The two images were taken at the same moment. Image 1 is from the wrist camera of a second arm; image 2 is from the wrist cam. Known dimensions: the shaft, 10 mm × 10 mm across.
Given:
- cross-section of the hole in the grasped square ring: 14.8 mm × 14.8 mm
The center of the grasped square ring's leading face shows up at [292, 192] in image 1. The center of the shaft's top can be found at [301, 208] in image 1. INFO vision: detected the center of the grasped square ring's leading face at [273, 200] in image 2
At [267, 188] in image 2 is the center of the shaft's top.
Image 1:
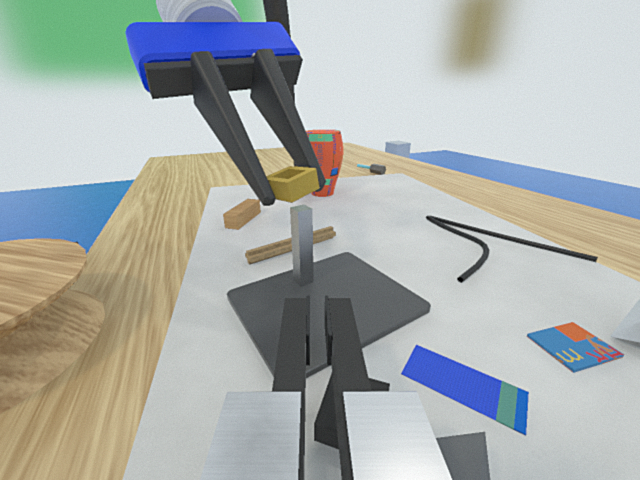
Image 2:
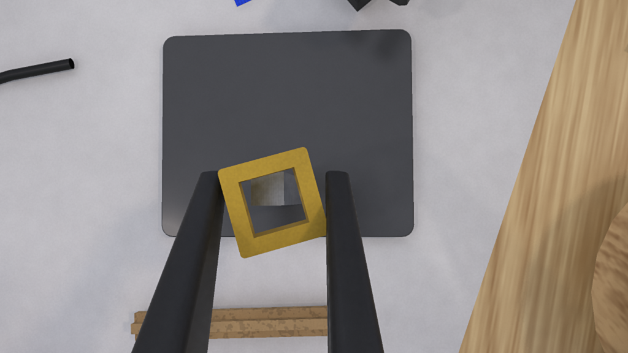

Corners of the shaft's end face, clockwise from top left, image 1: [289, 207], [304, 204], [312, 208], [297, 212]
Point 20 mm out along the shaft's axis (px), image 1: [300, 175]
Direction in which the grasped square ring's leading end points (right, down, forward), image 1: [0.17, 0.87, 0.46]
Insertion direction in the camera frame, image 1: [0.02, 0.91, 0.41]
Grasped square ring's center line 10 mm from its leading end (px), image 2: [273, 202]
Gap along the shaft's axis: 9.2 mm
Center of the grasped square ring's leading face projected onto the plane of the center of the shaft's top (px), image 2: [278, 200]
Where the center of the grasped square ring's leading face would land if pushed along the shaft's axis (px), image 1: [293, 207]
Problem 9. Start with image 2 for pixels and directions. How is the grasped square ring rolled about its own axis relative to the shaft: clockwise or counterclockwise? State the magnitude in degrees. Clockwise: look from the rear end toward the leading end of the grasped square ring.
Counterclockwise, 15°
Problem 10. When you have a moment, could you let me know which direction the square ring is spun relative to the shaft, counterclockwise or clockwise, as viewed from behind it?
Counterclockwise
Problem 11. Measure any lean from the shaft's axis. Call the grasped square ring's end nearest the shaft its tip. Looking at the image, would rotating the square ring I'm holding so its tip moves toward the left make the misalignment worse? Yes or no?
Yes
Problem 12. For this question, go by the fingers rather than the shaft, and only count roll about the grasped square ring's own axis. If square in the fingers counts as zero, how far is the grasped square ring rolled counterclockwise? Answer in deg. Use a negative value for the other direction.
15
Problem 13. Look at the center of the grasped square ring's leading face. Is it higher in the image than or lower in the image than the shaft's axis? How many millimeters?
Lower, 3.6 mm
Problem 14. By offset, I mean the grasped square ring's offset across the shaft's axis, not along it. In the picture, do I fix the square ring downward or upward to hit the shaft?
Fix it upward in the picture.
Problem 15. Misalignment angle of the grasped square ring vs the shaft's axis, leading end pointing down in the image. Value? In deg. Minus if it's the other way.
-2
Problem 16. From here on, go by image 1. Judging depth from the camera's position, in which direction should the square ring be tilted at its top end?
Away from the camera's position
